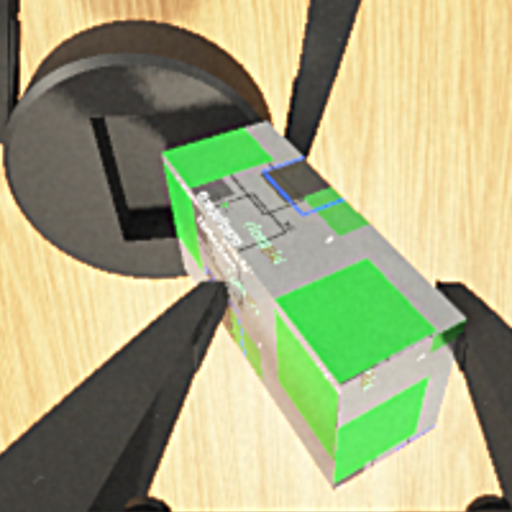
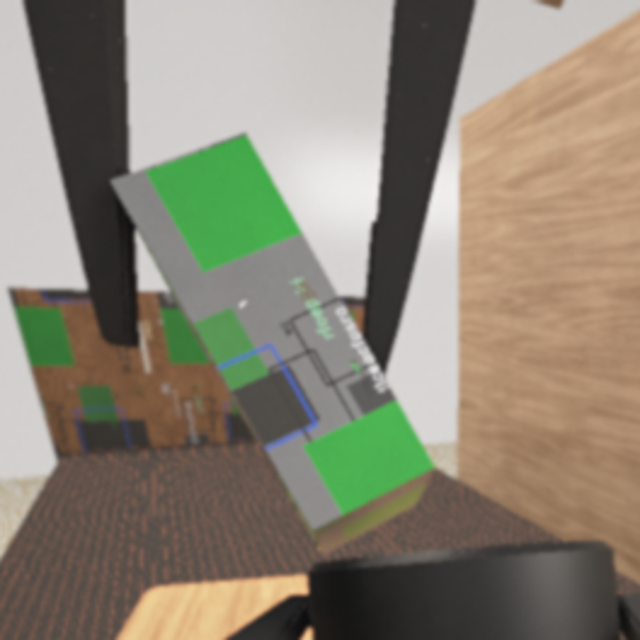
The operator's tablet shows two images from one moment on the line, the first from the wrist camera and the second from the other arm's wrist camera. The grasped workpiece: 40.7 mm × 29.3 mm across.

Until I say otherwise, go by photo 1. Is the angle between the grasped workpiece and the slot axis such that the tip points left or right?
left

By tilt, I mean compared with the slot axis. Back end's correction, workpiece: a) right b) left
b

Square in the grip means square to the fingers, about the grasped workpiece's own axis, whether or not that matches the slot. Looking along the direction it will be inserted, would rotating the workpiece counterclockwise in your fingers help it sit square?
Yes

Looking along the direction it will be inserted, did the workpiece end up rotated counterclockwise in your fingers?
No

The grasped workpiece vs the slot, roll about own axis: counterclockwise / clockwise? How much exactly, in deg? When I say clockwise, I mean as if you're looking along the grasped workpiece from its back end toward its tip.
0°

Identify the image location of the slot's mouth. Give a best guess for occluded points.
(162, 180)

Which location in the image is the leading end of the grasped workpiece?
(223, 197)

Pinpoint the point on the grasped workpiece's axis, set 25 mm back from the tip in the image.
(267, 251)

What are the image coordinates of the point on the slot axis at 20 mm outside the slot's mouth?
(158, 221)

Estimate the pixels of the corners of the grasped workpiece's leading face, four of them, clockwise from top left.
(161, 152), (267, 120), (272, 233), (184, 268)

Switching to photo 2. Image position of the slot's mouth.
(444, 554)

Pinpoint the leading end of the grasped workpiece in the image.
(372, 516)

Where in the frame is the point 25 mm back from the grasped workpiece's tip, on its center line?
(320, 426)

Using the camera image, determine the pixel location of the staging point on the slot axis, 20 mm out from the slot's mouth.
(438, 474)

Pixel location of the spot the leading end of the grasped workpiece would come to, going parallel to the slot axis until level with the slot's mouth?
(375, 559)

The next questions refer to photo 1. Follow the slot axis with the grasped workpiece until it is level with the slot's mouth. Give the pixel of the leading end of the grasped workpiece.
(223, 177)

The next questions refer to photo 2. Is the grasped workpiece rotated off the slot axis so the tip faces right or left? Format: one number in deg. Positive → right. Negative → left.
25

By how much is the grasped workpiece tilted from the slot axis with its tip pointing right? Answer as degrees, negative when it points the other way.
25
